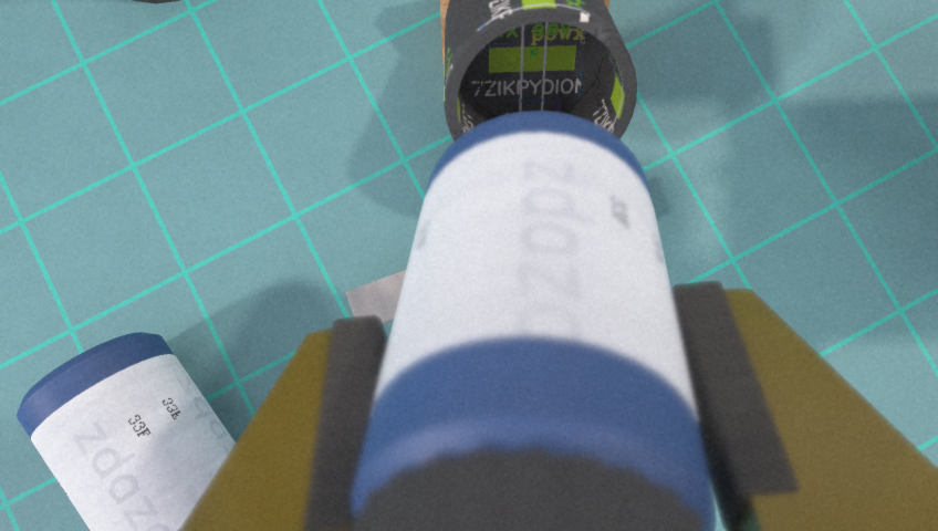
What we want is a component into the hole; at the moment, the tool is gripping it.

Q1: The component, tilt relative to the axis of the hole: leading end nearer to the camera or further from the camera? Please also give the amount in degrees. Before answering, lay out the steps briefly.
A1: If it were straight, the component would be seen about 37° from end-on
It's seen about 35° from end-on
Its rear end leans 37 - 35 = 2° nearer to the camera, so its leading end points further from the camera
Answer: 2° further
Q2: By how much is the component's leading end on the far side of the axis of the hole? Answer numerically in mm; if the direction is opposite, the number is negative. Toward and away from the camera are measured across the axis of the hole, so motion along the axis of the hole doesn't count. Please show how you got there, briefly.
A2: Leading end at (536, 203), hole at (540, 105)
Gap along the axis ≈ 38.9 mm
Pushed straight in, it lands at (515, 78)
Its miss has a component of 31.4 px nearer to the camera
Scale that way ≈ 4.84 px/mm
Offset = 31.4 / 4.84 = 6.5 mm
Answer: -6.5
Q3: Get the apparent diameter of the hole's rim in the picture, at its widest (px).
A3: 169
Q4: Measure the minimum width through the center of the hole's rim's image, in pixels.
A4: 149
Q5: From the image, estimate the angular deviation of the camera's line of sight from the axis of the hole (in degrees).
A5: 29
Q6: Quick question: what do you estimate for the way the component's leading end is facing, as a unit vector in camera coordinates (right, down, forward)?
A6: [0.08, -0.65, 0.75]
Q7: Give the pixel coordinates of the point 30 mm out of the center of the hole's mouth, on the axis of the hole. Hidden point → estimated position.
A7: (560, 197)
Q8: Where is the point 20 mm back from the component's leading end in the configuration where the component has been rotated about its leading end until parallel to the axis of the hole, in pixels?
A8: (553, 304)
